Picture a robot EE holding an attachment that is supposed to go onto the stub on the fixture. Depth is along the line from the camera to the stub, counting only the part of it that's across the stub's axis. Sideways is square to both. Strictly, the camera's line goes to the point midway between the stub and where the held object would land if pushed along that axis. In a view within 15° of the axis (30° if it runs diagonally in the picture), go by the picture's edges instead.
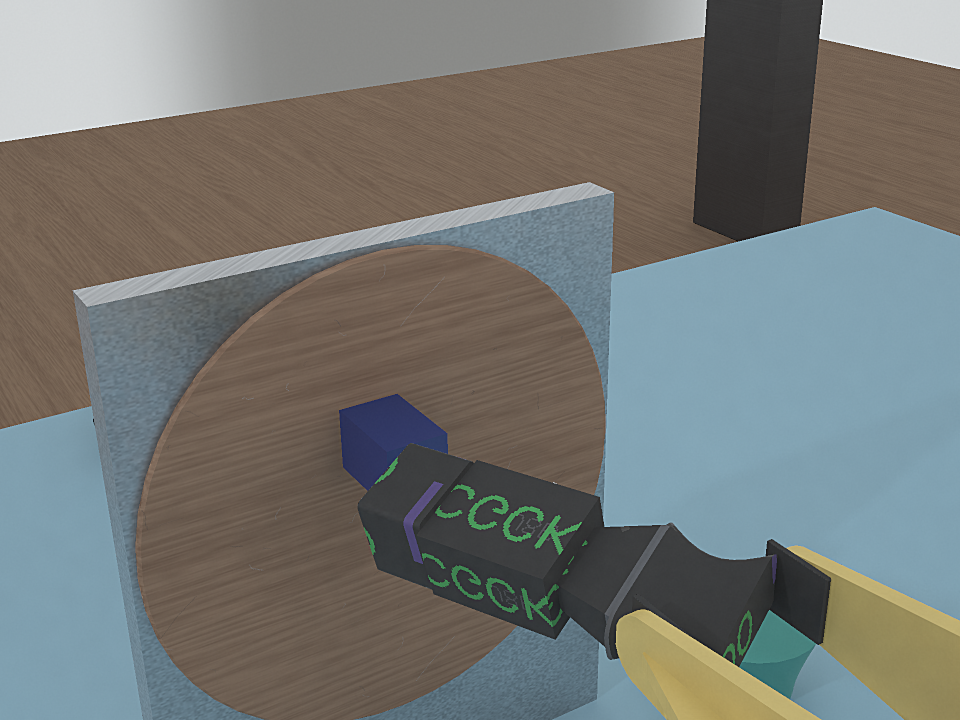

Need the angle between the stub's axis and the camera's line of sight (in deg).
41°
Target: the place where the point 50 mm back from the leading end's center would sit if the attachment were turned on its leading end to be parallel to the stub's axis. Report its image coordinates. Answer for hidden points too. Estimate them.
(523, 627)
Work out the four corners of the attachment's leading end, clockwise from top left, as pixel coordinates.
(411, 439), (430, 507), (377, 572), (355, 504)
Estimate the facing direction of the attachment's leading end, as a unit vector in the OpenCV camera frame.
[-0.84, -0.21, 0.50]
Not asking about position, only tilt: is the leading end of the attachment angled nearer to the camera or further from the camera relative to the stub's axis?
nearer
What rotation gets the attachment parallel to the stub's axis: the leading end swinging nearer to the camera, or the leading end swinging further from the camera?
further
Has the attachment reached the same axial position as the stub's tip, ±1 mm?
no
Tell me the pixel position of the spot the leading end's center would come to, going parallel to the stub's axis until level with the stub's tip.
(358, 472)
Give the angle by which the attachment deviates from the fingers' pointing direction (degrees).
25°
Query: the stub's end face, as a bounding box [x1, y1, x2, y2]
[386, 433, 449, 512]
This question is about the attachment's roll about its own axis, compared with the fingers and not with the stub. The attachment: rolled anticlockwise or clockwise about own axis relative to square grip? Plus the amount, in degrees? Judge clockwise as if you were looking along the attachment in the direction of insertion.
anticlockwise, 16°
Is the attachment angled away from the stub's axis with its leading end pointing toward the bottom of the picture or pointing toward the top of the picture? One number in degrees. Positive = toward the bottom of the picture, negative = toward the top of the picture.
20
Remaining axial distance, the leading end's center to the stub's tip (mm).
16.8 mm
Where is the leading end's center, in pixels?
(394, 506)
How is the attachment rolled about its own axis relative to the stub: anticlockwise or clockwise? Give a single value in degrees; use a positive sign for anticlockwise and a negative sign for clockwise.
16
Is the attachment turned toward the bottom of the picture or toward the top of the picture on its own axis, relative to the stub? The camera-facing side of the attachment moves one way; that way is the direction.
down
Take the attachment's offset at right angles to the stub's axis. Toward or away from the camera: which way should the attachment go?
Away from the camera
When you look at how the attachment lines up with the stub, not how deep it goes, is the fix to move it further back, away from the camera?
Yes
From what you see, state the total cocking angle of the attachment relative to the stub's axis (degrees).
25°
